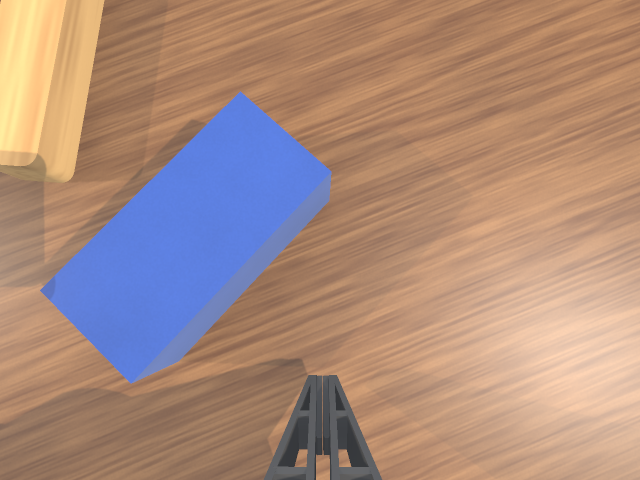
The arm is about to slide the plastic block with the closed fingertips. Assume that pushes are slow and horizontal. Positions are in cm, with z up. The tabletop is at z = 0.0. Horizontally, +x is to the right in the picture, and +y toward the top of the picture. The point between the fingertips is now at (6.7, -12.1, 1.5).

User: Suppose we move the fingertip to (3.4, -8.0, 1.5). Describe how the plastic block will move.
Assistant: It slides along with almost no turn.

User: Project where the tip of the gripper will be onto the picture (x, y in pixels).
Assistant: (222, 255)

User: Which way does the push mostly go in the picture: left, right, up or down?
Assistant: up

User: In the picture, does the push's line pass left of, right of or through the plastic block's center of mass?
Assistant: Through it

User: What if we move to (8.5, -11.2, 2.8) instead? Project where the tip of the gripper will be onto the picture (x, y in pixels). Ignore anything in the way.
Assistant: (384, 361)

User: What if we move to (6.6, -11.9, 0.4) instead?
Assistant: (317, 370)
